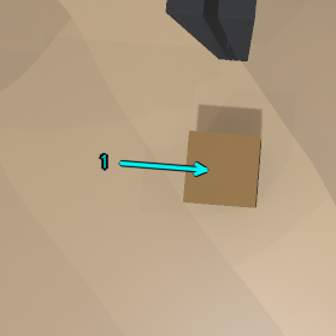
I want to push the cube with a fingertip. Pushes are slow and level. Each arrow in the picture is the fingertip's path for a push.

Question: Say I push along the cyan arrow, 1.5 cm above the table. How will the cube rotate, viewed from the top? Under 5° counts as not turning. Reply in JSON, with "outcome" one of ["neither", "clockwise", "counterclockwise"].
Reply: {"outcome": "neither"}
